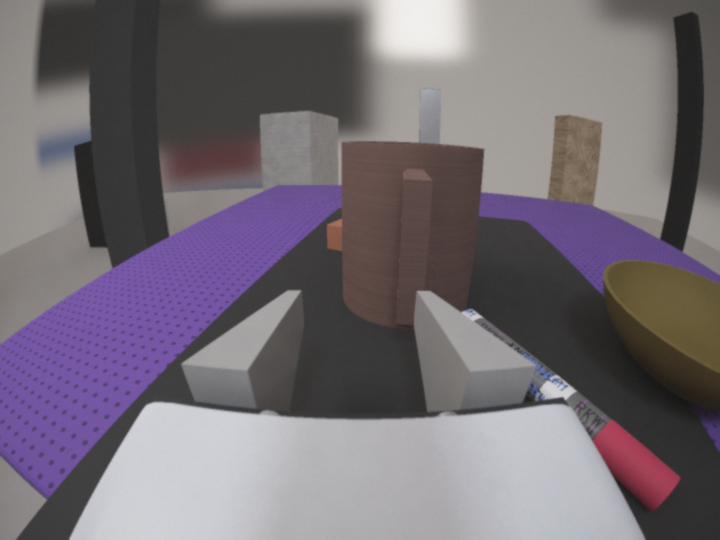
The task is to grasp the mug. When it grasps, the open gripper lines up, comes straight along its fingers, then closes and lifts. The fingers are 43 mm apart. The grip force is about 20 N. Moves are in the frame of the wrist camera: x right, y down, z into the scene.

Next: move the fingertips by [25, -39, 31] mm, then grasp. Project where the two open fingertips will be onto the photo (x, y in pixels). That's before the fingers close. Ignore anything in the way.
[366, 218] and [453, 220]

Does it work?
Yes.

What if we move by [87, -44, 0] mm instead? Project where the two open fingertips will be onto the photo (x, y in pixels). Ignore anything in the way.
[516, 198] and [593, 206]

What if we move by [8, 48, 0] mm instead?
[326, 421] and [430, 419]

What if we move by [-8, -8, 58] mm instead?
[306, 281] and [383, 281]
